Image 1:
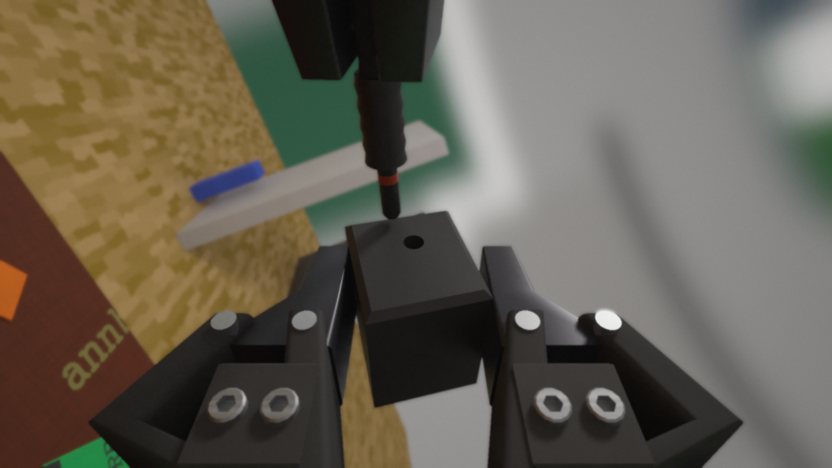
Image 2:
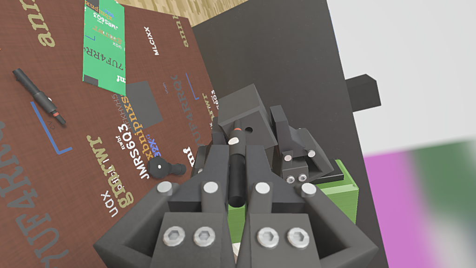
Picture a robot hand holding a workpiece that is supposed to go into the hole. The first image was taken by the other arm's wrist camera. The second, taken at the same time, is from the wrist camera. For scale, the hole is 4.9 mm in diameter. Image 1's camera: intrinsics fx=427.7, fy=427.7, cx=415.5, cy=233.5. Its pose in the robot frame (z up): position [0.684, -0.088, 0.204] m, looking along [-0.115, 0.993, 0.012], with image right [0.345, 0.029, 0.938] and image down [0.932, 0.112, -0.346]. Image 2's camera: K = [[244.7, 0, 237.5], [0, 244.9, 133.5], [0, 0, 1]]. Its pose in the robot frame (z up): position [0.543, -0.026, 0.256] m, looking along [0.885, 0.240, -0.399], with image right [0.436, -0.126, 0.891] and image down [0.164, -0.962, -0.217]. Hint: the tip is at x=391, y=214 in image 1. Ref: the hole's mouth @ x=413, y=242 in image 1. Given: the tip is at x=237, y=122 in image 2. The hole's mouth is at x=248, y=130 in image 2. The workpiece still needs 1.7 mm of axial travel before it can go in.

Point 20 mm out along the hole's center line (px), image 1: x=414, y=168
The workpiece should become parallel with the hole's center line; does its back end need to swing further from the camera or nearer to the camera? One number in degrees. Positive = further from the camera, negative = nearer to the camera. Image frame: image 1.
-0.9
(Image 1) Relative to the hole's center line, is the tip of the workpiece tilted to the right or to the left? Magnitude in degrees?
Right, 3.3°
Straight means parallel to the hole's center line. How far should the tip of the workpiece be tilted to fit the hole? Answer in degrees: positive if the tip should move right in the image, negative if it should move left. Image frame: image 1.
-3.3°
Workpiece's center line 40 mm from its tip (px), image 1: x=373, y=42
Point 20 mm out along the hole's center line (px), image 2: x=252, y=150
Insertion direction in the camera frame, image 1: [-0.01, 0.75, 0.66]
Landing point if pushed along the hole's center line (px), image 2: x=237, y=120
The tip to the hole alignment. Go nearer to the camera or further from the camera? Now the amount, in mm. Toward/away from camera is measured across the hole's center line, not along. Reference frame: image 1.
Nearer, 8 mm
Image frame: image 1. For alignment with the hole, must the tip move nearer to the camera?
Yes
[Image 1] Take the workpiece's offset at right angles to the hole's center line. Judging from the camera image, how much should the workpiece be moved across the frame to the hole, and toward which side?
5 mm toward the right
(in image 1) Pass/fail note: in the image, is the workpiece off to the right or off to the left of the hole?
Off to the left
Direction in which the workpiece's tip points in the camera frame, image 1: [0.05, 0.76, 0.64]
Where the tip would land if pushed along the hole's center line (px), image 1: x=392, y=220
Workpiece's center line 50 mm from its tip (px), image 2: x=236, y=185
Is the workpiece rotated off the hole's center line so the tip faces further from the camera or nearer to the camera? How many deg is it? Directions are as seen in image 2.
Further, 0.7°
